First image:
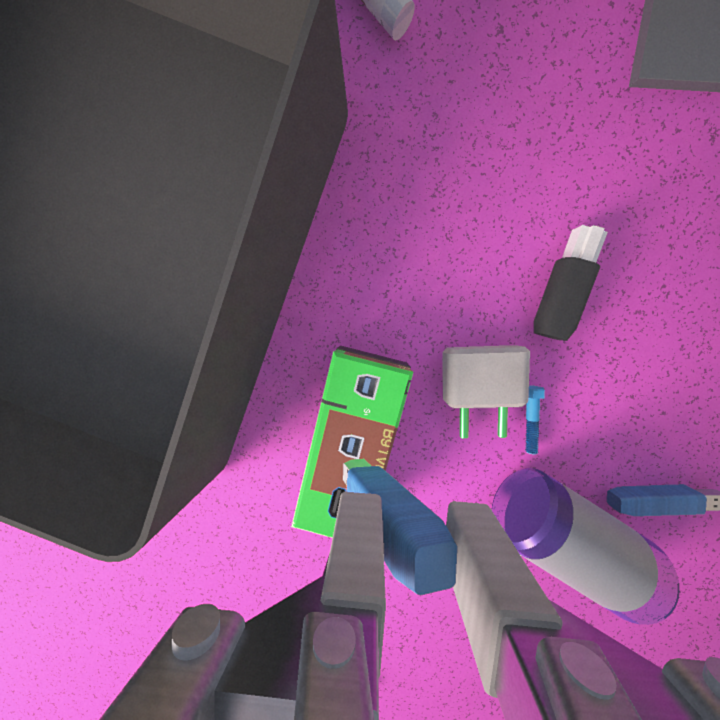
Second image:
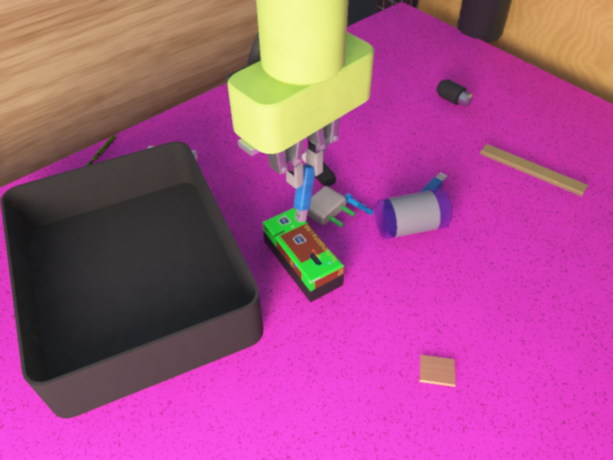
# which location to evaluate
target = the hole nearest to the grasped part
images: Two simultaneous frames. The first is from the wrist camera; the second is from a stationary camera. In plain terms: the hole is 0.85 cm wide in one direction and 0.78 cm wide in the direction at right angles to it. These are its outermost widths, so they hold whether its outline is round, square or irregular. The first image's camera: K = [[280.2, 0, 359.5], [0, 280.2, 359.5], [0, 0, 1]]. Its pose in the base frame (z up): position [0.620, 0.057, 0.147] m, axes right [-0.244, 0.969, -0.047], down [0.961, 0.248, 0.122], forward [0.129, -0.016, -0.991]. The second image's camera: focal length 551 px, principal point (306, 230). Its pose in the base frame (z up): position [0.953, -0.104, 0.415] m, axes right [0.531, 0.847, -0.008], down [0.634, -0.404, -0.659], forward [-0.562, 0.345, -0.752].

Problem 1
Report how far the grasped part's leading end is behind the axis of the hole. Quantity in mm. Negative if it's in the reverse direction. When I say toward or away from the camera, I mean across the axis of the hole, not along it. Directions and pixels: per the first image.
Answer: -2
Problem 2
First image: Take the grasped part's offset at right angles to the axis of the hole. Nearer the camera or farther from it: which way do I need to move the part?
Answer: Farther from it.
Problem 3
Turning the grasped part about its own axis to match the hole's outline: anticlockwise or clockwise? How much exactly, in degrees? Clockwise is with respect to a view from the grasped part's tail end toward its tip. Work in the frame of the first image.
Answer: clockwise, 10 deg
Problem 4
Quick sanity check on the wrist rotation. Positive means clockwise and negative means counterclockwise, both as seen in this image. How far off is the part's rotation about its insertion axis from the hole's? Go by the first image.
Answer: -10°
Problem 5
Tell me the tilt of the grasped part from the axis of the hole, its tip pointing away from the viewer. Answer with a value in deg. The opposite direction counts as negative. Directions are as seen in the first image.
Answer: +13
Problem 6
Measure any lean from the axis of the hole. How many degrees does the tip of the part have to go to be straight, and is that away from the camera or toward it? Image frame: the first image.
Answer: 13°, toward the camera
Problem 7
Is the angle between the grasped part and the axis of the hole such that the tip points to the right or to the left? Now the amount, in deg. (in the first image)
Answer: left, 19 deg
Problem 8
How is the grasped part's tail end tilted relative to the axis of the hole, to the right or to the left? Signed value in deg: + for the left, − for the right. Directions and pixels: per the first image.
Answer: -19
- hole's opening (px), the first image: (350, 445)
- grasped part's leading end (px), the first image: (353, 470)
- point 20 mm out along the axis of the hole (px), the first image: (346, 469)
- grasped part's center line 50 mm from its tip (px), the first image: (433, 564)
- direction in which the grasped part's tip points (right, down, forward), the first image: [-0.31, 0.04, 0.95]
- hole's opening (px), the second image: (299, 239)
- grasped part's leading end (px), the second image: (299, 220)
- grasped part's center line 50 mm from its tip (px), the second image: (307, 167)
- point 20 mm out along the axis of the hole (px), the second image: (298, 224)
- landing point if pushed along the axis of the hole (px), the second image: (300, 237)
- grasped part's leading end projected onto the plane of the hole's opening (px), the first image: (357, 443)
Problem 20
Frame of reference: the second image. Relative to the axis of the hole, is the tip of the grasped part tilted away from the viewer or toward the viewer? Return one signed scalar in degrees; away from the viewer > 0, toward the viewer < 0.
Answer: -21
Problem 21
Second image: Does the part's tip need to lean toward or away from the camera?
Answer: It needs to lean away from the camera.
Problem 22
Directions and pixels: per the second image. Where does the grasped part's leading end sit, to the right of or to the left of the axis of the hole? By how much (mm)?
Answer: right, 1 mm
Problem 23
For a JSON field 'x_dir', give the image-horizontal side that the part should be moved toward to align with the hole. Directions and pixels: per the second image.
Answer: left
